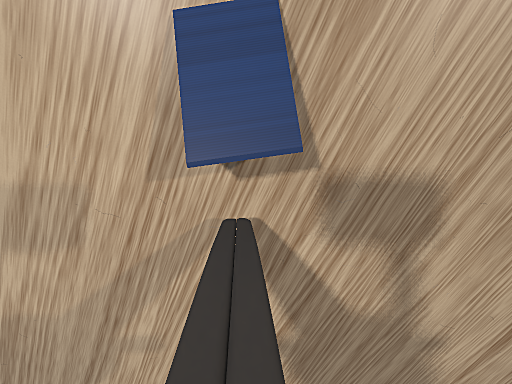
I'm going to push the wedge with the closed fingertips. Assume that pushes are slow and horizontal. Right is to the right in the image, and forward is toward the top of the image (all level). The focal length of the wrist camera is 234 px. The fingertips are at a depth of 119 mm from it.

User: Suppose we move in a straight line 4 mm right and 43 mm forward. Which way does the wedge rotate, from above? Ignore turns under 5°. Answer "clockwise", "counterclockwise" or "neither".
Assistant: neither

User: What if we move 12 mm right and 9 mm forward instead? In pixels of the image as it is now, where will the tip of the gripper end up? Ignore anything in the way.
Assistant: (260, 204)

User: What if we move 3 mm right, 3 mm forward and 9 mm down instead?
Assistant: (242, 207)

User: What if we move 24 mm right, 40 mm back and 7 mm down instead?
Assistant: (279, 272)

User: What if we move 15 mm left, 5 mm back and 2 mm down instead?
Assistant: (209, 228)

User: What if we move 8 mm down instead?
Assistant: (237, 213)

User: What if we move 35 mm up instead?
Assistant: (231, 267)

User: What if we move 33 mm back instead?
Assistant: (238, 272)
